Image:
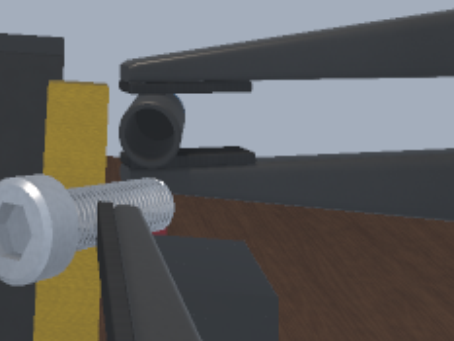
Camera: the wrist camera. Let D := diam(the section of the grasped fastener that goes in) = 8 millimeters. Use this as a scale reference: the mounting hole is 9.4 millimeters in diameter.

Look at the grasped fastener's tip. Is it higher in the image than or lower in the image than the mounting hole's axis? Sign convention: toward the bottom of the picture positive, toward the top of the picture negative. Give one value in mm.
+8

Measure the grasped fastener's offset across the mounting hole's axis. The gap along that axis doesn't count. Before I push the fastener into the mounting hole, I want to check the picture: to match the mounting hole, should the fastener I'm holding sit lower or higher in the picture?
higher

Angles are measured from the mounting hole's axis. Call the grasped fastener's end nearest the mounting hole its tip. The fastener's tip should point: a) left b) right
a

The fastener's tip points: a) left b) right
b

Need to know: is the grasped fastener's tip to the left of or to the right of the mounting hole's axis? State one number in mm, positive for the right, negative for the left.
+2

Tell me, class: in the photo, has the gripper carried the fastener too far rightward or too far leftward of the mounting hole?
It has carried it too far rightward.

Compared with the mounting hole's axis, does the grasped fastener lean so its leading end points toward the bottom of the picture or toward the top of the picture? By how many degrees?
Down, 6°

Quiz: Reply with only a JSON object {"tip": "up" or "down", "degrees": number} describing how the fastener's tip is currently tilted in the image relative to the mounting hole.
{"tip": "down", "degrees": 6}
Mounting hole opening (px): (149, 134)
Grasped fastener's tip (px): (154, 203)
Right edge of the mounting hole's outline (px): (174, 135)
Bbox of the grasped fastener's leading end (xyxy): [134, 178, 174, 229]
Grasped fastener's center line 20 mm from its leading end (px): (86, 216)
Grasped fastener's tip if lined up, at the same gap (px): (142, 150)
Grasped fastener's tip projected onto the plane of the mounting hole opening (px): (160, 182)
